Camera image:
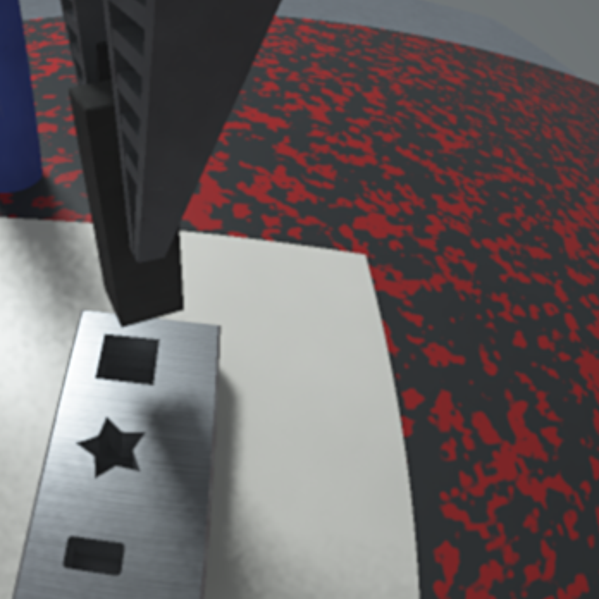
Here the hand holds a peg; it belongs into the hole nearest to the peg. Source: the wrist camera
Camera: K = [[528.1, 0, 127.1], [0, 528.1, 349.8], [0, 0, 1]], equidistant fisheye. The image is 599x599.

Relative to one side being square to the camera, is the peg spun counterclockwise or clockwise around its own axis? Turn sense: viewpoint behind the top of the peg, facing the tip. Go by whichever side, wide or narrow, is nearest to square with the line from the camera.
counterclockwise

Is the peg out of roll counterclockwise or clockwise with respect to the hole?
counterclockwise

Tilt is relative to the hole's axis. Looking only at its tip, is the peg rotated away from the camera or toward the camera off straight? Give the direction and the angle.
Toward the camera, 6°

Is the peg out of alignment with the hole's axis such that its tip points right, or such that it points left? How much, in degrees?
7 deg right
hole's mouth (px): [128, 358]
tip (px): [143, 300]
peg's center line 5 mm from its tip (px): [140, 281]
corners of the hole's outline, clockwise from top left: [104, 333], [159, 339], [153, 385], [94, 378]
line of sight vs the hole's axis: 37 deg
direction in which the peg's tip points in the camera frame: [0.11, 0.69, 0.72]
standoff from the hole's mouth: 21.3 mm
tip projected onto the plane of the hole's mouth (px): [141, 360]
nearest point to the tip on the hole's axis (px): [128, 298]
